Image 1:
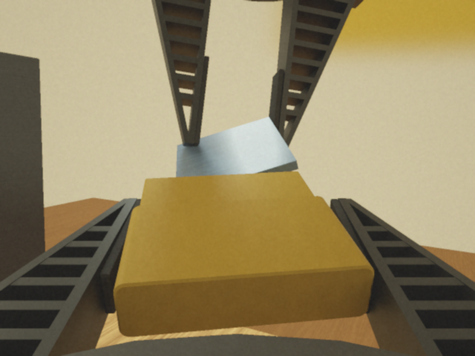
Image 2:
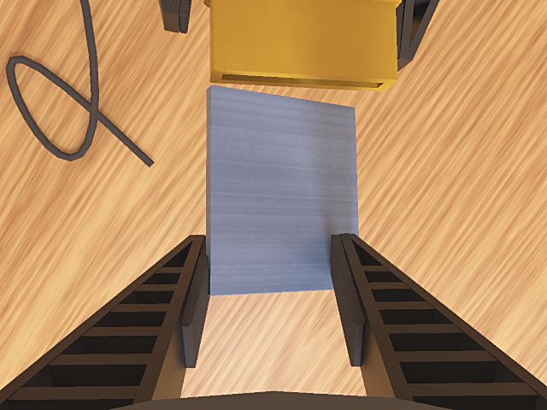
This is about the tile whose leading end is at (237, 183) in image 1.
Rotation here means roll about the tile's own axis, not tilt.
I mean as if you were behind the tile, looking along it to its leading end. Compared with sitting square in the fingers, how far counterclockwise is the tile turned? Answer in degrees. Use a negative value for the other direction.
-26
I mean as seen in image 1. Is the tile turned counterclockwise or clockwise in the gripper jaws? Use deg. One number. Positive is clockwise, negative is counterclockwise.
-26
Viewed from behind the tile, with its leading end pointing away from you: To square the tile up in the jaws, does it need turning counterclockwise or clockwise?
Counterclockwise
